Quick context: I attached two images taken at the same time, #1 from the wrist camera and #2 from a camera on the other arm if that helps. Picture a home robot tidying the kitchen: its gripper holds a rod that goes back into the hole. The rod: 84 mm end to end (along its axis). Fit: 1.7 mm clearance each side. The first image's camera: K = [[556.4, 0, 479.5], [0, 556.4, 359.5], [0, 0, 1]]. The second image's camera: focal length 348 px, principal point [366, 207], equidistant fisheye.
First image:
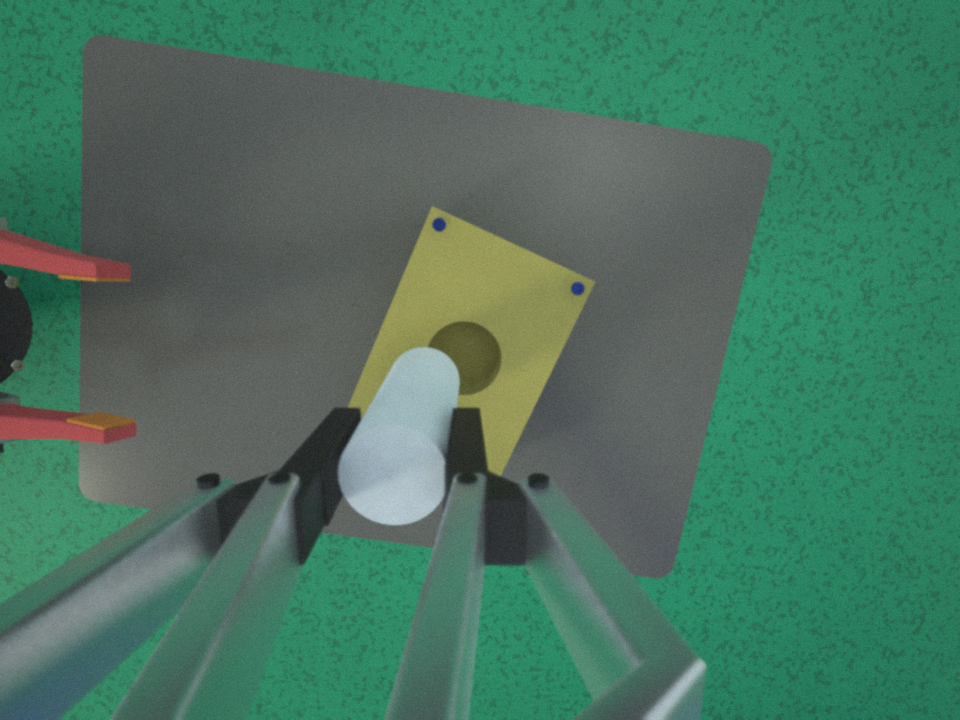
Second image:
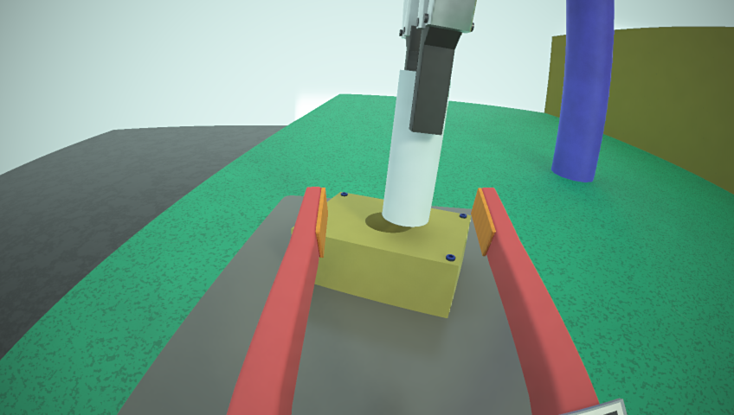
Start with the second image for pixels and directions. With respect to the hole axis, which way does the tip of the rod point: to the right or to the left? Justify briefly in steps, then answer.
Tip at [405, 216]
30 mm back along its center line: [412, 168]
If it were straight, that would be at [409, 168]
The difference has a component of 2.9 px to the right
At about 1.75 px/mm, that's 2.9 / 1.75 = 1.7 mm
Its tail end leans asin(1.7 / 30) = 3° that way, so its tip points to the left
So: left
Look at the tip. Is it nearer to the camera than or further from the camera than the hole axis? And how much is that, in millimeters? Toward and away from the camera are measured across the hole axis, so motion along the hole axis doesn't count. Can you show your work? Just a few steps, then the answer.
Tip at [405, 216], hole at [389, 221]
Gap along the axis ≈ 11.0 mm
Pushed straight in, it lands at [403, 232]
Its miss has a component of 9.7 px nearer to the camera
Scale that way ≈ 0.69 px/mm
Offset = 9.7 / 0.69 = 14.1 mm
So: 14.1 mm nearer
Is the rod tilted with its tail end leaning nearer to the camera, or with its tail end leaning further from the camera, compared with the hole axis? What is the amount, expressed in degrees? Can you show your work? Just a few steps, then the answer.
If it were straight, the rod would be seen about 66° from end-on
It's seen about 67° from end-on
Its tail end leans 67 - 66 = 1° further from the camera, so its tip points nearer to the camera
So: 1° further
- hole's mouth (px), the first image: [463, 358]
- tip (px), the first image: [424, 381]
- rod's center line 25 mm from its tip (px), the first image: [417, 401]
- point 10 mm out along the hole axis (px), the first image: [463, 363]
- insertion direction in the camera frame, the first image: [0.00, -0.20, 0.98]
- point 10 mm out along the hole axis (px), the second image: [390, 207]
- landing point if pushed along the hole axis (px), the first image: [427, 375]
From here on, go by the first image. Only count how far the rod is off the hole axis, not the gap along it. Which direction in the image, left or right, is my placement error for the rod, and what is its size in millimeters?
Left, 15.6 mm
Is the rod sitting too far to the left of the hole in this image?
Yes
